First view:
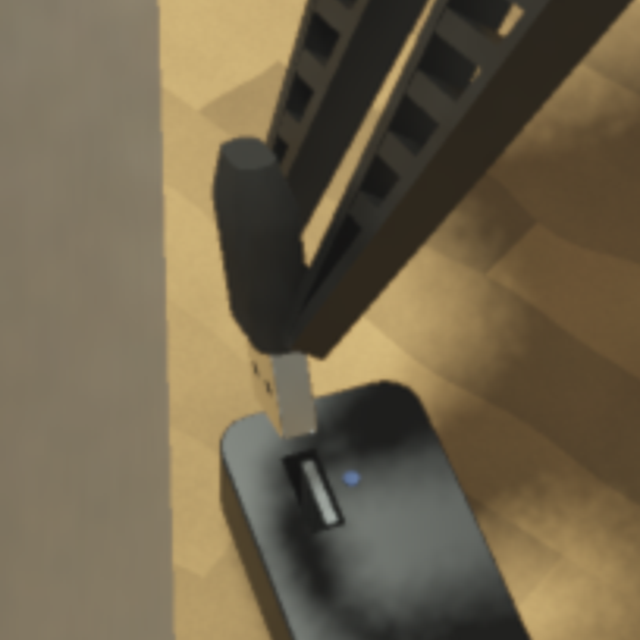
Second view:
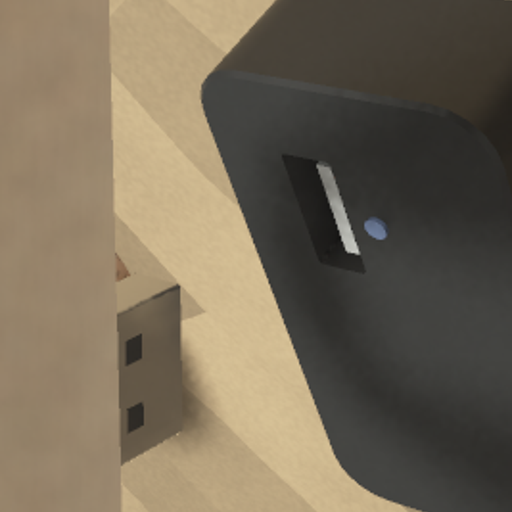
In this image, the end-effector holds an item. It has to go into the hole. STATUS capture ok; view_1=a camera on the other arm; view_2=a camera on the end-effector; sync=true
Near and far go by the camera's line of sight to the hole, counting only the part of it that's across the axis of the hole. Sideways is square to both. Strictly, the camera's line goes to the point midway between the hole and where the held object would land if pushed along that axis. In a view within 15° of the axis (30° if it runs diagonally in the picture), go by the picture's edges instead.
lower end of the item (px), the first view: [285, 414]
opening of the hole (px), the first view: [313, 490]
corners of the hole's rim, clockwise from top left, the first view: [280, 457], [314, 447], [346, 524], [311, 534]
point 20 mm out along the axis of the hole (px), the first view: [318, 402]
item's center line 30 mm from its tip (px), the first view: [252, 189]
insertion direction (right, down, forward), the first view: [-0.06, 0.58, 0.81]
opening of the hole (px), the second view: [324, 214]
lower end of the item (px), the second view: [160, 351]
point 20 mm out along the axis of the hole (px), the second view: [187, 391]
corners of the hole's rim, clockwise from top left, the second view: [280, 153], [329, 163], [367, 274], [319, 263]
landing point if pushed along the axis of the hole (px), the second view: [284, 198]
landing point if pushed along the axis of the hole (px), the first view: [283, 492]
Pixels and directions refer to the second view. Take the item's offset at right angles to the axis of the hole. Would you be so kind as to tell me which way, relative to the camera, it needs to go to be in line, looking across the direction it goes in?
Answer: Toward the camera
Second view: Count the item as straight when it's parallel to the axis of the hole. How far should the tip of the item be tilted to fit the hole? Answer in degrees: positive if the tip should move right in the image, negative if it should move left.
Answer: -17°
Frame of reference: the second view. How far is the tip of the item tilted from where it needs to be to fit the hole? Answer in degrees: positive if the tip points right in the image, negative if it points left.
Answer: +17°
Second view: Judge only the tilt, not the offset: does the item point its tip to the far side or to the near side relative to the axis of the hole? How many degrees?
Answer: far side, 21°
